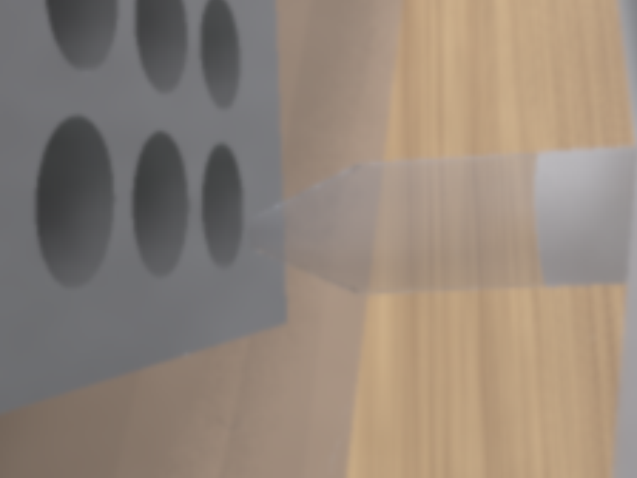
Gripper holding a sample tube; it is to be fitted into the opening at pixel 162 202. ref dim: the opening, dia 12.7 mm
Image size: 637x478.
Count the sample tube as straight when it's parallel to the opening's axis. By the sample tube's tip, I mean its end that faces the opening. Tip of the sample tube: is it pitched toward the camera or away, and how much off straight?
Away, 4°
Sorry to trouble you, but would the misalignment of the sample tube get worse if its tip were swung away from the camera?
Yes
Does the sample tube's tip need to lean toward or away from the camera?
It needs to lean toward the camera.
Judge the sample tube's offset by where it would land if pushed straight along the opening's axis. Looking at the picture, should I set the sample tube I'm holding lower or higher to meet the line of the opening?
higher
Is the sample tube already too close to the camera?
Yes
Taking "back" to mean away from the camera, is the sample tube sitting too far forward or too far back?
too far forward
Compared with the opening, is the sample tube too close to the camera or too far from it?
Too close
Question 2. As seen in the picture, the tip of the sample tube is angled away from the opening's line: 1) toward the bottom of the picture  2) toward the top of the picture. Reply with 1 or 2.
2
